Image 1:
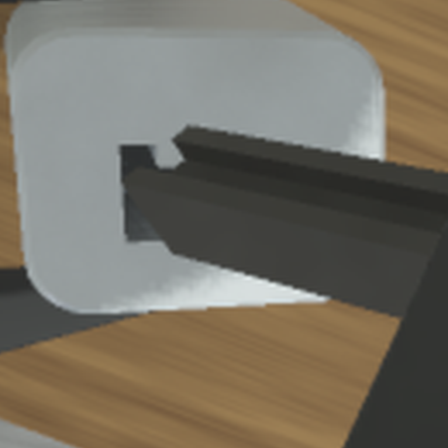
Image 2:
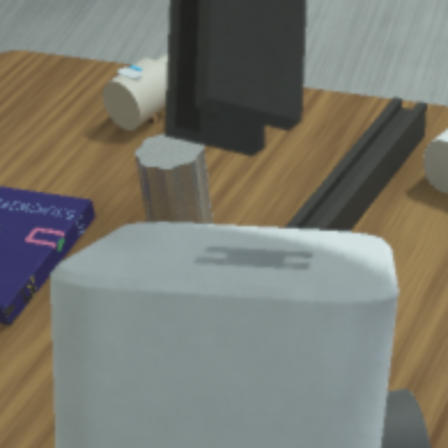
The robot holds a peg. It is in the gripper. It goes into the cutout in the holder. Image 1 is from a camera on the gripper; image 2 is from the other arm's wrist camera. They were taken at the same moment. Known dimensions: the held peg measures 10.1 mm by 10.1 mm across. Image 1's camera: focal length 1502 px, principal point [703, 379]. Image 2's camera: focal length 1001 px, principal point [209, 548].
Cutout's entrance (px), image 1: [174, 192]
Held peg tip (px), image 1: [180, 189]
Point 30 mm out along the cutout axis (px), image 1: [206, 255]
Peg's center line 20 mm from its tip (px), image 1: [287, 214]
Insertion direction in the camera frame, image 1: [-0.41, -0.32, 0.86]
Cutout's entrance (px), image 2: [255, 257]
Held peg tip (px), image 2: [231, 129]
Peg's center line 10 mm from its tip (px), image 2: [235, 27]
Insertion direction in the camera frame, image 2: [-0.04, 0.90, 0.43]
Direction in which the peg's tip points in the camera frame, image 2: [-0.04, 1.00, 0.00]
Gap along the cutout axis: 12.2 mm
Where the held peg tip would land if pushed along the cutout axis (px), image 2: [226, 256]
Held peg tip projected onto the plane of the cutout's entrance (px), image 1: [168, 167]
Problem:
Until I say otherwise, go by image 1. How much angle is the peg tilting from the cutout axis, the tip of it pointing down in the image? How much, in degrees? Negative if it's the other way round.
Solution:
1
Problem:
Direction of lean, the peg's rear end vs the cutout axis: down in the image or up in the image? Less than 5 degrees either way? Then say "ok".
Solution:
ok
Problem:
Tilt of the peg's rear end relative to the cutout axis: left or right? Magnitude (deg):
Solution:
25 degrees right
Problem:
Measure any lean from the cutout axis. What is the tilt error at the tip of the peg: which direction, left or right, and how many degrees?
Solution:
Left, 25°
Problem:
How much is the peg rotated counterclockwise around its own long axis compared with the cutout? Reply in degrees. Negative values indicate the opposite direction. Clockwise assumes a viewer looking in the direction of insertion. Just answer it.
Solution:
32
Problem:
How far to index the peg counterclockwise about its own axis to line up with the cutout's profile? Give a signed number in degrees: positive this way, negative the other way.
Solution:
-32
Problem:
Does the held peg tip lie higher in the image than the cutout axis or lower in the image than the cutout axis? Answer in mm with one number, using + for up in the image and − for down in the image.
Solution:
3.0
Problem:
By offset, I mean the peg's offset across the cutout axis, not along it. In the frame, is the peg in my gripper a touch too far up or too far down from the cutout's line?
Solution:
up
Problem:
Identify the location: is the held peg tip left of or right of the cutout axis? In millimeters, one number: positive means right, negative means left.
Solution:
-0.3
